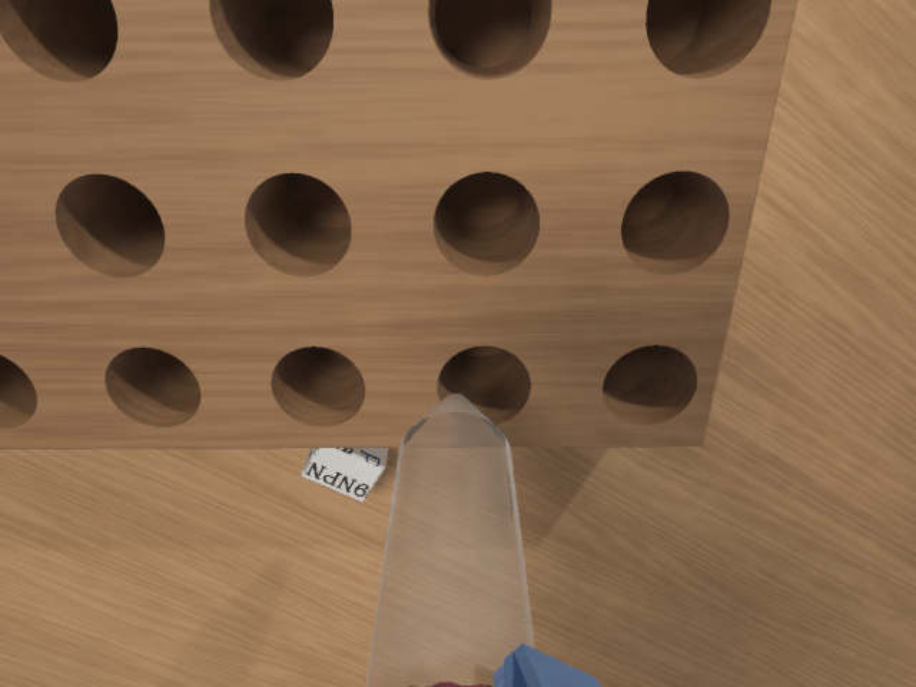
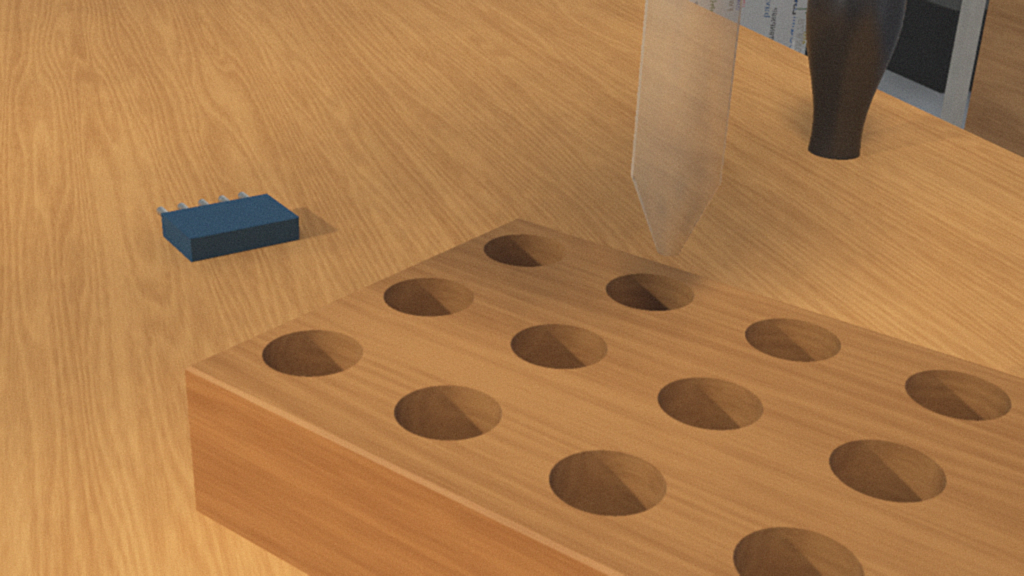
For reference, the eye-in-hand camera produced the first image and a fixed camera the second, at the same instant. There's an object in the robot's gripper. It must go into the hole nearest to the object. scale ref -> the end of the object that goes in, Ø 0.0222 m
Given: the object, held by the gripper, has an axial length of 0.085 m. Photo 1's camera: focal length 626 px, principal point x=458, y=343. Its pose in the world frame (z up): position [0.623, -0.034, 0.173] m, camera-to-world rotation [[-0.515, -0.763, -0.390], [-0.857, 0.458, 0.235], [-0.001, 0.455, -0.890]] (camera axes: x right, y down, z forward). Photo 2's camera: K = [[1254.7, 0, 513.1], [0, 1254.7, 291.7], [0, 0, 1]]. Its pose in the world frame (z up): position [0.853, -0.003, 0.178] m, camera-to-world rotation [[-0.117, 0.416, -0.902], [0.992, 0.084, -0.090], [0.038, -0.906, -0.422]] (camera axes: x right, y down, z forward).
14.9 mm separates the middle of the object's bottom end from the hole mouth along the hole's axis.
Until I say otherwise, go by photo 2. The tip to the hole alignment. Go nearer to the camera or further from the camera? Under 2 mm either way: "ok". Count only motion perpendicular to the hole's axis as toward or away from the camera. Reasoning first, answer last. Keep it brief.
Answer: Photo 2: tip at x=668, y=252, hole at x=649, y=291
Photo 1: tip at x=455, y=403, hole at x=483, y=387
Let g be the gap along the axis, d the offset away from photo 2's camera, and s the offset to the right in photo 2
s ≈ 3.8 mm
In photo 2 it looks 10.4 mm out along the axis: 0.91 g + 0.42 d = 10.4
In photo 1 it looks 3.3 mm out along the axis: 0.52 g + 0.78 d + 0.36 s = 3.3
Solving: g = 14.9 mm, d = -7.4 mm
=> Further
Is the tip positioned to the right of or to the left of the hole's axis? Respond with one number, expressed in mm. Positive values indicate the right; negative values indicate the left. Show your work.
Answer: Tip at x=668, y=252, hole at x=649, y=291
Gap along the axis ≈ 14.9 mm
Pushed straight in, it lands at x=663, y=305
Its miss has a component of 14.6 px to the right
Scale that way ≈ 3.86 px/mm
Offset = 14.6 / 3.86 = 3.8 mm
=> 3.8
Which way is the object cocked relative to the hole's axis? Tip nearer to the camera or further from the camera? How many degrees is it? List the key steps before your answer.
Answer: Tip at x=668, y=252
50 mm back along its center line: x=688, y=57
If it were straight, that would be at x=687, y=57
The difference has a component of 0.0 px further from the camera
At about 1.04 px/mm, that's 0.0 / 1.04 = 0.0 mm
Its rear end leans asin(0.0 / 50) = 0° that way
=> 0 deg
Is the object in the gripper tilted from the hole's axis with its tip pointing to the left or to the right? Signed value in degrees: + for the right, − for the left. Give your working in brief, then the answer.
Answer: Tip at x=668, y=252
50 mm back along its center line: x=688, y=57
If it were straight, that would be at x=687, y=57
The difference has a component of 0.4 px to the right
At about 4.27 px/mm, that's 0.4 / 4.27 = 0.1 mm
Its rear end leans asin(0.1 / 50) = 0° that way
=> 0
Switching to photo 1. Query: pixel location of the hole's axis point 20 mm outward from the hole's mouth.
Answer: x=487, y=434
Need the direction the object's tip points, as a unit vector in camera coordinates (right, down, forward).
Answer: [0.00, -0.46, 0.89]
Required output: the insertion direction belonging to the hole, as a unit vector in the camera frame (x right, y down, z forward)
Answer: [0.00, -0.46, 0.89]
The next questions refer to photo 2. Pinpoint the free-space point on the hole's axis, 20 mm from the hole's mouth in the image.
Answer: x=656, y=221
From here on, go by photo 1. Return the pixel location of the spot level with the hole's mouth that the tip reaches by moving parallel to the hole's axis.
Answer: x=455, y=371
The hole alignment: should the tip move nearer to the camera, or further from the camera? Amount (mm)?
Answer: Further, 4.9 mm
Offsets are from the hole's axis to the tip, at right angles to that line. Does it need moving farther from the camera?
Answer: Yes.
